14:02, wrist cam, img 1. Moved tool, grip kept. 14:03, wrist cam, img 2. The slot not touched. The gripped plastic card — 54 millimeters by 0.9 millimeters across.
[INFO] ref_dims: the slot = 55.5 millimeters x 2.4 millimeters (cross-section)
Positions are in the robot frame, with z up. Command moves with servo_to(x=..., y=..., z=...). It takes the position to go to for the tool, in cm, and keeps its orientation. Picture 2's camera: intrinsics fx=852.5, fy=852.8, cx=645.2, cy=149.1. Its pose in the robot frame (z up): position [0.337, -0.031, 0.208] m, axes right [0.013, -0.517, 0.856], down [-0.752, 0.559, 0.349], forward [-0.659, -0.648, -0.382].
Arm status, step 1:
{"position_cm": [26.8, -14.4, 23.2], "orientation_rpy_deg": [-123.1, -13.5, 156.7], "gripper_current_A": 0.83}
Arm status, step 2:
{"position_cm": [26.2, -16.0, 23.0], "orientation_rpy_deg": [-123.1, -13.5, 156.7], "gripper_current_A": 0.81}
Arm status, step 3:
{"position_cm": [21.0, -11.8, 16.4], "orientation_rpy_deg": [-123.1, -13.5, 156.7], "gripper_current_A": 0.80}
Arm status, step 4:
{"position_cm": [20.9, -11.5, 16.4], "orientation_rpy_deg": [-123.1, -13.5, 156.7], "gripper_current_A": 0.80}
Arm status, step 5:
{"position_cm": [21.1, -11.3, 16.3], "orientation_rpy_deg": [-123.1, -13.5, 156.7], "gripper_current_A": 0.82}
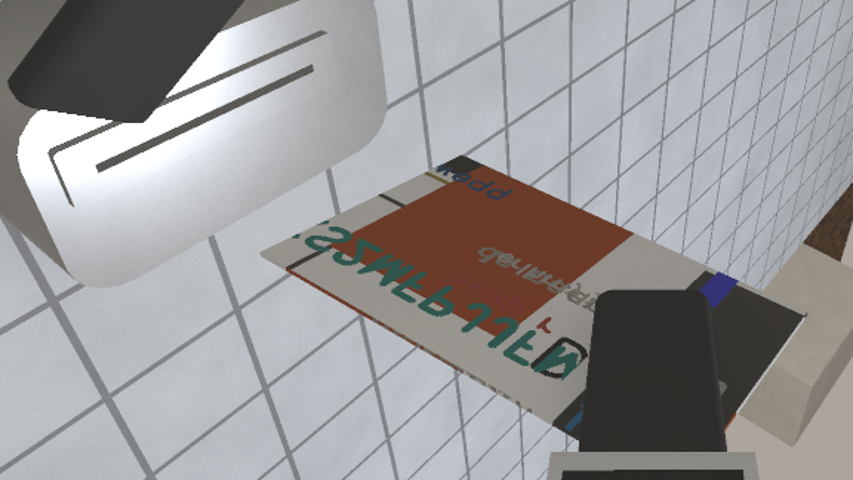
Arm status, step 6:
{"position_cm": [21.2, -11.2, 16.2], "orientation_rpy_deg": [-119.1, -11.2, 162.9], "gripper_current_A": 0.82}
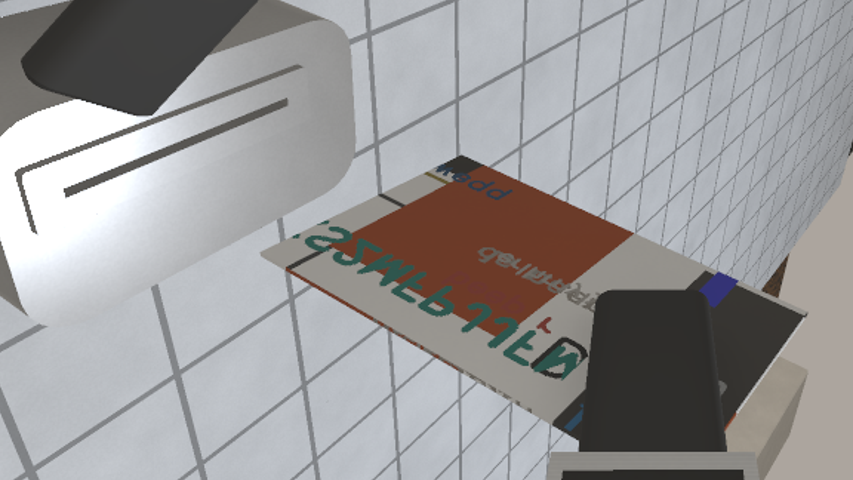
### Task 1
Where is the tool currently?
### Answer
[21.2, -11.2, 16.2]
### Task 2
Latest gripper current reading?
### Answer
0.82 A
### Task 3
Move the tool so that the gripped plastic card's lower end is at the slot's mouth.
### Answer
servo_to(x=20.6, y=-10.7, z=10.7)
